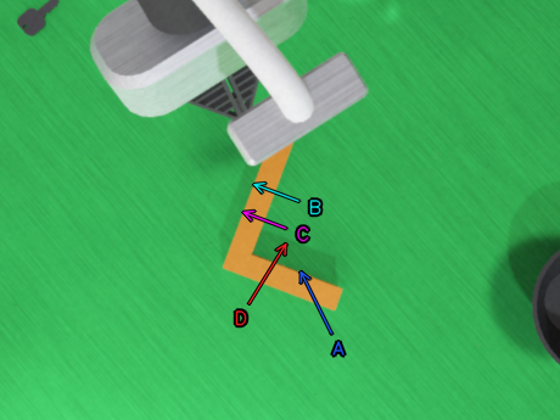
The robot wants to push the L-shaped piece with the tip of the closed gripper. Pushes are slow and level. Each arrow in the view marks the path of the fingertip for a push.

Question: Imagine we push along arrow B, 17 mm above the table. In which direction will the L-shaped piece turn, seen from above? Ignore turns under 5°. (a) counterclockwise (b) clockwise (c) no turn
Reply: a
